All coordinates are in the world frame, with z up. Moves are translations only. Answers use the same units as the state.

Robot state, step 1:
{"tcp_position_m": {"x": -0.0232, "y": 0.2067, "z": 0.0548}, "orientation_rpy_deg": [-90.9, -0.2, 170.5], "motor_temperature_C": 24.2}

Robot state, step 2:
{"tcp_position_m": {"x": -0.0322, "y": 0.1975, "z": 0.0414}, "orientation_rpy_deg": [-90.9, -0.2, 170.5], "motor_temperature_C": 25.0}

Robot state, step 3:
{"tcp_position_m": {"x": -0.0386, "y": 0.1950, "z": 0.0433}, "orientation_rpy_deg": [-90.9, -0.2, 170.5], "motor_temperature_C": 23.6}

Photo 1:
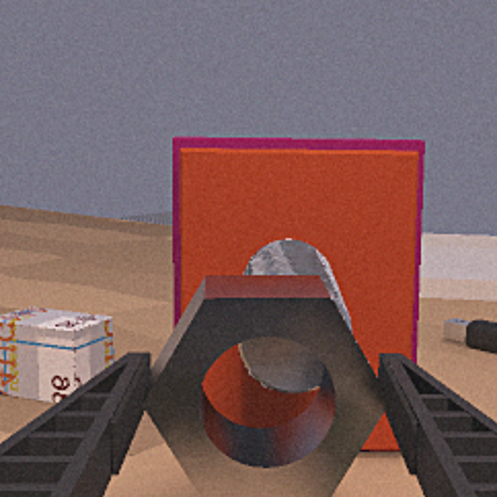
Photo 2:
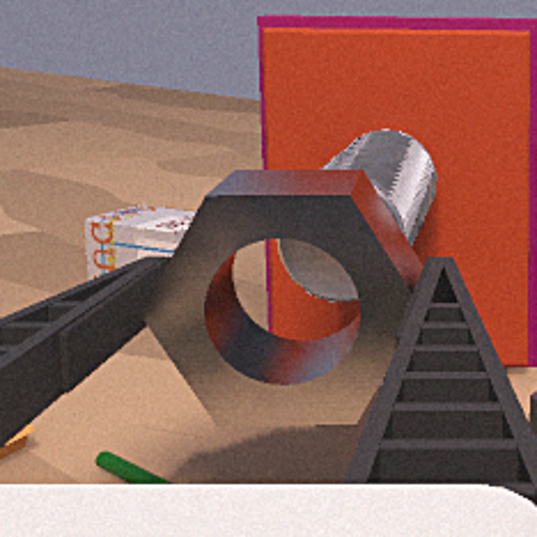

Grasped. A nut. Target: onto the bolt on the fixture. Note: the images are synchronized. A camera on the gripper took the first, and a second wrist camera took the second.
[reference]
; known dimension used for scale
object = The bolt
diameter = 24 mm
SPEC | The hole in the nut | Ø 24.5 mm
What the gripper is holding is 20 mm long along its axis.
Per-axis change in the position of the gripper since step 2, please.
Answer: {"x": -0.0064, "y": -0.0025, "z": 0.0019}
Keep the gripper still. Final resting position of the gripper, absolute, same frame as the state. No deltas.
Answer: {"x": -0.0386, "y": 0.1950, "z": 0.0433}
